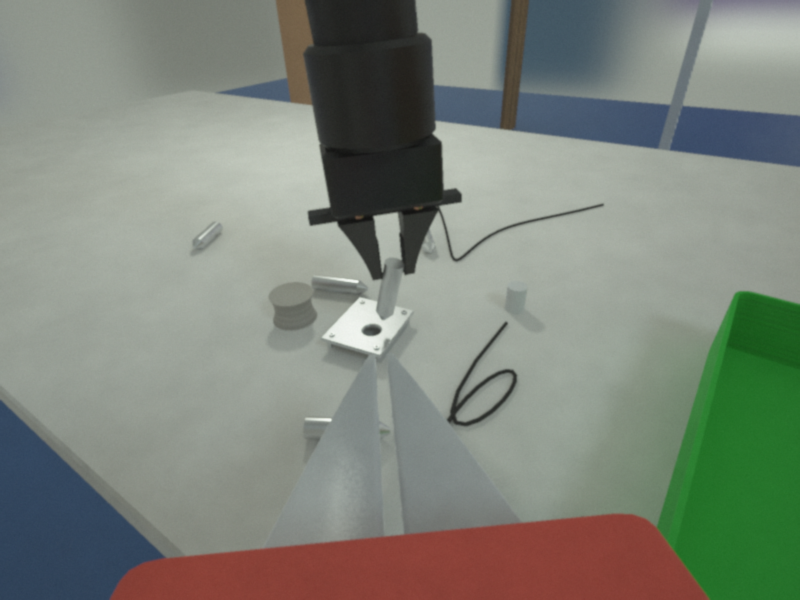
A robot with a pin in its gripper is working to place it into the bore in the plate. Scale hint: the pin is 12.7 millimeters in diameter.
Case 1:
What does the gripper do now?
Swing the pin's back end 11° to the left and 6° further from the camera, pivoting on its tip. Move the pin 8 mm to the left and 1 mm further from the camera. Then push it straight in.
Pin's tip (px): (383, 319)
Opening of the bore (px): (371, 329)
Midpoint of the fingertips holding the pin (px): (392, 274)
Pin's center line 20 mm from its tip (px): (387, 297)
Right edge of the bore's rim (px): (380, 329)
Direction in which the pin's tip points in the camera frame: [-0.18, 0.77, 0.61]
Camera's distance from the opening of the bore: 32.8 cm
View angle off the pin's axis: 49°
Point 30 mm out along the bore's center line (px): (368, 294)
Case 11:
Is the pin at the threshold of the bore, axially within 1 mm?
No
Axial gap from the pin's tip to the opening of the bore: 9 mm
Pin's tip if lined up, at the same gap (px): (370, 319)
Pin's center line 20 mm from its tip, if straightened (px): (381, 295)
